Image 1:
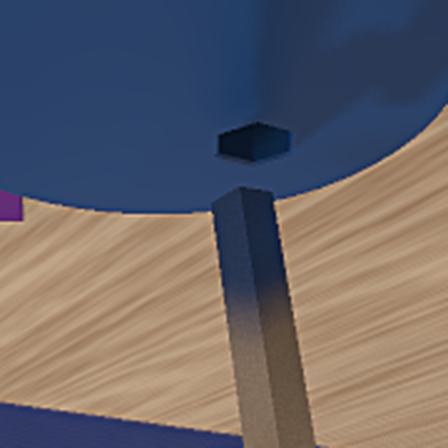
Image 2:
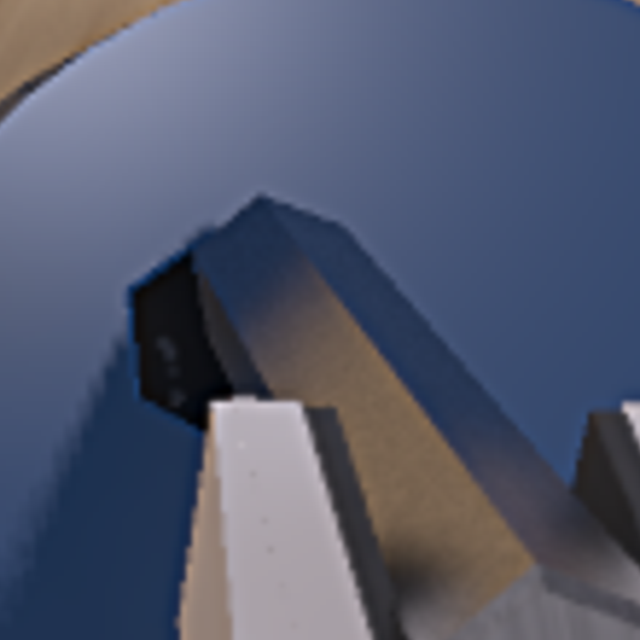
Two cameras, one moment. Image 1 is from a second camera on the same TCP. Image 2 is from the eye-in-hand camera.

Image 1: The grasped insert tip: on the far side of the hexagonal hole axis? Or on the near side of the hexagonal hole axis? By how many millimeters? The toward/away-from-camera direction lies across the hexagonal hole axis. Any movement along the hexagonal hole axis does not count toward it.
Far side, 3.9 mm

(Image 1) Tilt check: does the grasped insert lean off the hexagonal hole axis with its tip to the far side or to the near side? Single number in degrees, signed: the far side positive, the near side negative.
12

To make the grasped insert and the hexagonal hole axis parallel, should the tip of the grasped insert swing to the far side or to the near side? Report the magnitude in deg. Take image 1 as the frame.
Near side, 12°

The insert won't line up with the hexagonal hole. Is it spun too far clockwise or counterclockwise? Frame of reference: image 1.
It's spun 8° too far counterclockwise.

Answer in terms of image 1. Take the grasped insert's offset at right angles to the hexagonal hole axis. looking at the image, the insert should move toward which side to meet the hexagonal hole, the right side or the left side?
the right side

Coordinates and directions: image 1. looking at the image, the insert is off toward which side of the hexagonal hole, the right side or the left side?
the left side

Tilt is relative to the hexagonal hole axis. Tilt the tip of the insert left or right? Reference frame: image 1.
Right

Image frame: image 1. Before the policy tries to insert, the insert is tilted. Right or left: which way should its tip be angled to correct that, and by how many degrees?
Right, 6 degrees

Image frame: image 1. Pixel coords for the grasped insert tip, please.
(243, 205)

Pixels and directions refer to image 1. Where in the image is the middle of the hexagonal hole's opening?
(255, 144)

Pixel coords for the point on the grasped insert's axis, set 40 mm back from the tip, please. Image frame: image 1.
(275, 414)

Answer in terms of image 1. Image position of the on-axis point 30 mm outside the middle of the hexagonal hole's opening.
(261, 313)

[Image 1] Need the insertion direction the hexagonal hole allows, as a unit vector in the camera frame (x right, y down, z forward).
[-0.01, -0.96, 0.27]

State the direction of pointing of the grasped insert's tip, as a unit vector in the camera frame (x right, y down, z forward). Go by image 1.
[-0.08, -0.88, 0.47]

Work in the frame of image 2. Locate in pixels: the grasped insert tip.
(275, 280)

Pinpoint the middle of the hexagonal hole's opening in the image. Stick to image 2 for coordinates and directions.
(221, 341)

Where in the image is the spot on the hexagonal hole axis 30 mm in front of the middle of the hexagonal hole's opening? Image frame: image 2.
(326, 354)

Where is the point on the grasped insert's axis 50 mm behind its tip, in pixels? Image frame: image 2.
(441, 529)

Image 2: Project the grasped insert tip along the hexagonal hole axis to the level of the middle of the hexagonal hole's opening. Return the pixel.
(246, 280)

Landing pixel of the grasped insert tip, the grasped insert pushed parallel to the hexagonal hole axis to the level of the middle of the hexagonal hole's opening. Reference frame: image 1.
(241, 156)
